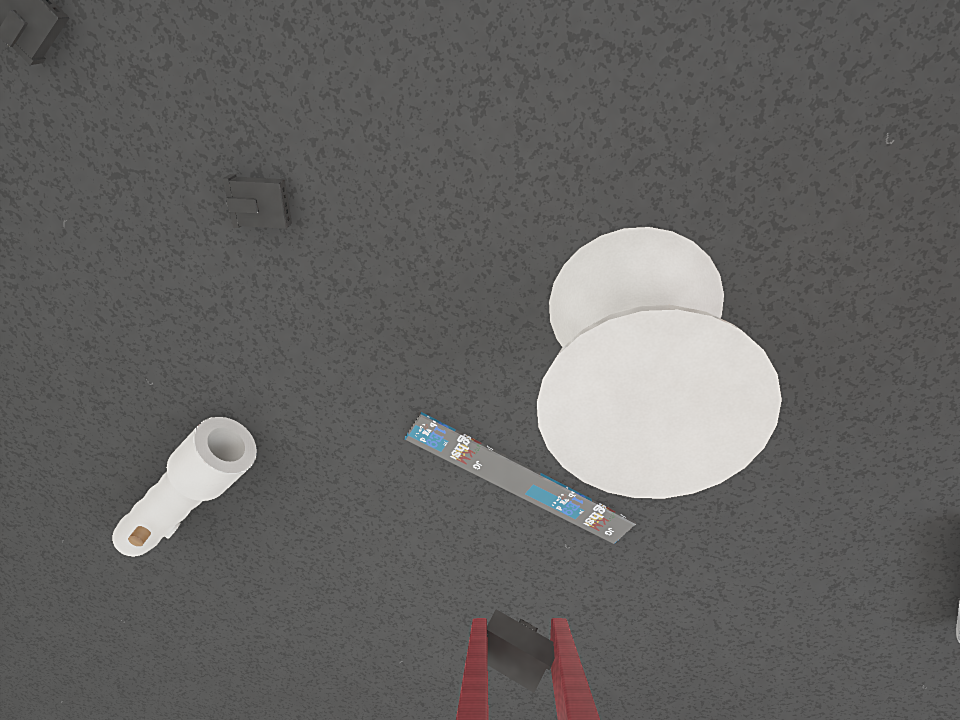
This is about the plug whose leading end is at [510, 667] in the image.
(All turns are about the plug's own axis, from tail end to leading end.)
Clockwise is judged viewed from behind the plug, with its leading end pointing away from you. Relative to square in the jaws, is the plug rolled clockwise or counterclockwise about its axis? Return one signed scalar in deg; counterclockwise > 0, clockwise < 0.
-28

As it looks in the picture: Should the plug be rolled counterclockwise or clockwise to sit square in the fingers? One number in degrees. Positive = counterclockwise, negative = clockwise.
28
